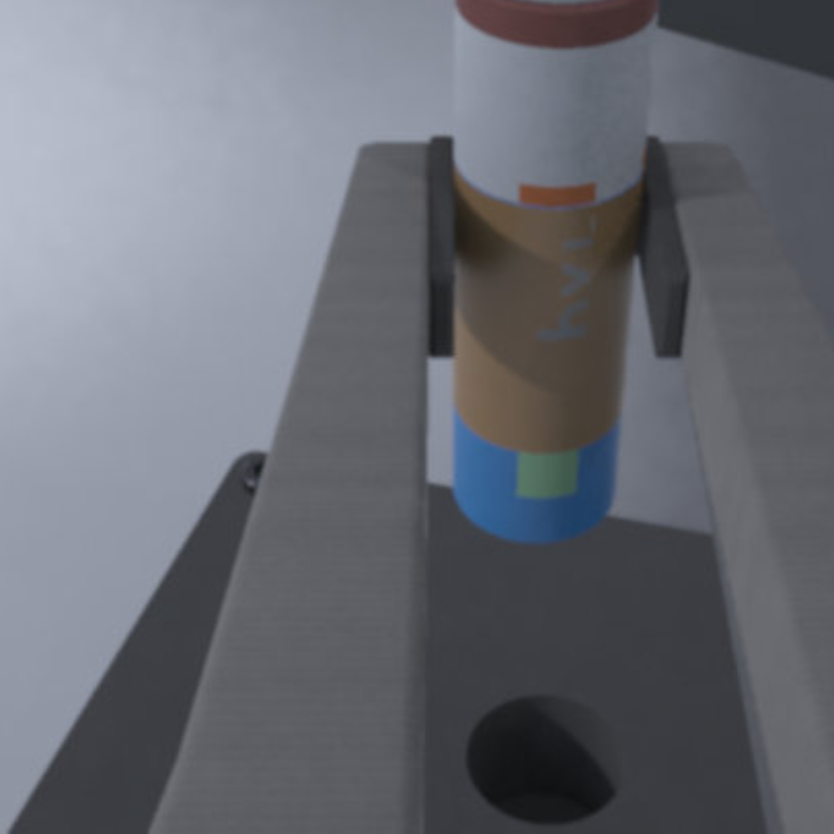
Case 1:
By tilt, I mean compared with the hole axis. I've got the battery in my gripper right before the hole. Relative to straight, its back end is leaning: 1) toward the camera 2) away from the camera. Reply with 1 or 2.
1
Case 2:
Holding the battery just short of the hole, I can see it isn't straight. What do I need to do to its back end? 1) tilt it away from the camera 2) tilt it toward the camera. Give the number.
1
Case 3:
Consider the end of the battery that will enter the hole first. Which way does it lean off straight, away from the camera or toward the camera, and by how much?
Away from the camera, 3°
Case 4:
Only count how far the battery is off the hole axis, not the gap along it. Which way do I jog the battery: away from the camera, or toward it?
toward
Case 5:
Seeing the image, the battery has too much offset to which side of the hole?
The left
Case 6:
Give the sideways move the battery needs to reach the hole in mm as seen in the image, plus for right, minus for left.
+2.1 mm
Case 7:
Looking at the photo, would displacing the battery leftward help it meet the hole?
No
